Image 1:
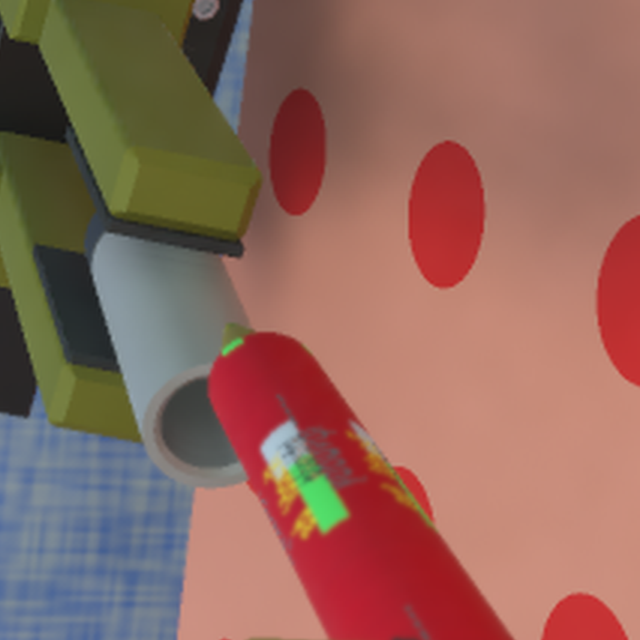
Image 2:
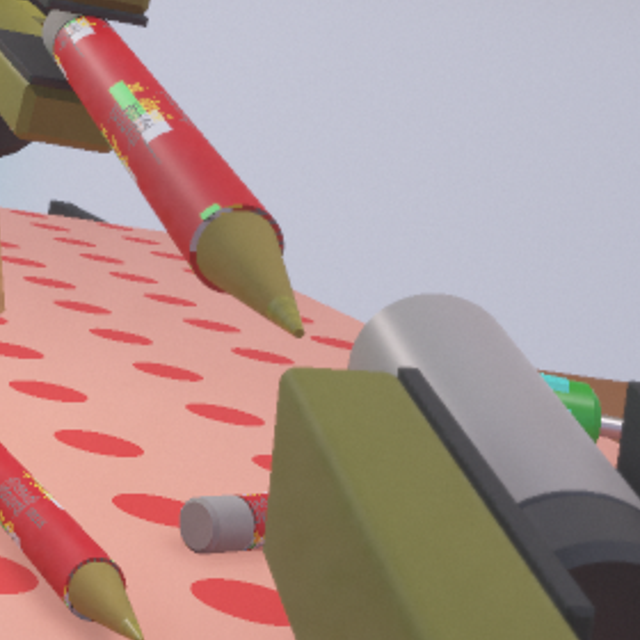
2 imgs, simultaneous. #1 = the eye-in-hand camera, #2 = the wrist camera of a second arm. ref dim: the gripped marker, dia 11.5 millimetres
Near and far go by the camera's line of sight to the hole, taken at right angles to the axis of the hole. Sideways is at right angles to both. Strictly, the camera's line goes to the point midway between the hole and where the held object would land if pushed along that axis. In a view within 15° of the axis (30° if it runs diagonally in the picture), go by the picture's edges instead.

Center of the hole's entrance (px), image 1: (215, 426)
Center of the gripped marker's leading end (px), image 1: (230, 327)
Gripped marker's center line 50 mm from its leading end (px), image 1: (317, 472)
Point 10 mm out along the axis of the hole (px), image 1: (231, 470)
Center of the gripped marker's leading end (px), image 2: (299, 333)
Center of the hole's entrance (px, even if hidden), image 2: (431, 371)
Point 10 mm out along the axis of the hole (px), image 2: (409, 337)
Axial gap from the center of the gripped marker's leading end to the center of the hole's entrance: 1.2 mm
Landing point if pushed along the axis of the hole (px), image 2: (301, 337)
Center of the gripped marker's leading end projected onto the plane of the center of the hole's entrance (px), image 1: (228, 322)

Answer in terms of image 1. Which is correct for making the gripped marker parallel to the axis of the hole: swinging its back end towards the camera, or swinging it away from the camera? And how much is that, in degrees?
Away, 11°

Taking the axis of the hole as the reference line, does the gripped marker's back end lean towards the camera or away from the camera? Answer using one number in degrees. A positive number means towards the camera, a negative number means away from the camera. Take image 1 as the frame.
11

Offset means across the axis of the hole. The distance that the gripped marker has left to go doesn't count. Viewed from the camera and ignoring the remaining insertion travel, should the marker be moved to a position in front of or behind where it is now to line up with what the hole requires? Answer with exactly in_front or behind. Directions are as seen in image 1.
behind

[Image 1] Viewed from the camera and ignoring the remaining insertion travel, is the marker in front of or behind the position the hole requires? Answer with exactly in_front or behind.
in_front

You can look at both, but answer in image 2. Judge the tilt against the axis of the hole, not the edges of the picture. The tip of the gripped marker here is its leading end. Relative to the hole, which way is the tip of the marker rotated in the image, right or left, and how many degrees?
Right, 6 degrees

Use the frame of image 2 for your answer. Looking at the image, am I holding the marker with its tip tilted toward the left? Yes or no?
No

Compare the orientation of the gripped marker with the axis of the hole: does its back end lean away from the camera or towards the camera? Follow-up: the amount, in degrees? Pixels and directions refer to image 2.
Towards, 10°

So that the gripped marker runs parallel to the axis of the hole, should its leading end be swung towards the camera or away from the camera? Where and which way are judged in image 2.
Towards
